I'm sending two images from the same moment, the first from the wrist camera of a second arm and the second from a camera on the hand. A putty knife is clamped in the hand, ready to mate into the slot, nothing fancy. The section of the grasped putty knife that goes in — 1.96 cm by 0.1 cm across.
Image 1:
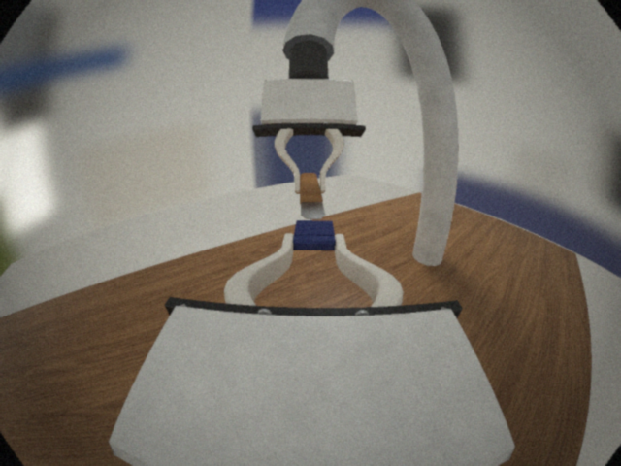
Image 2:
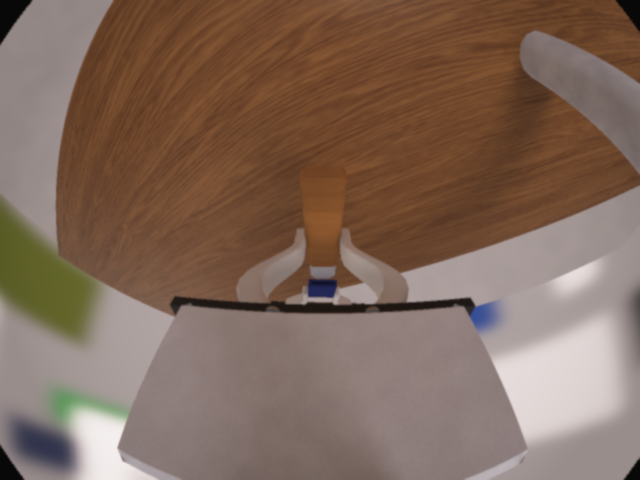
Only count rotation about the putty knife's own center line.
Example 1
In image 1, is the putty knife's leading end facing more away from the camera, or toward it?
toward
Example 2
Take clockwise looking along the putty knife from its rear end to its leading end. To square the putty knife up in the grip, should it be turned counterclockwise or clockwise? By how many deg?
0°
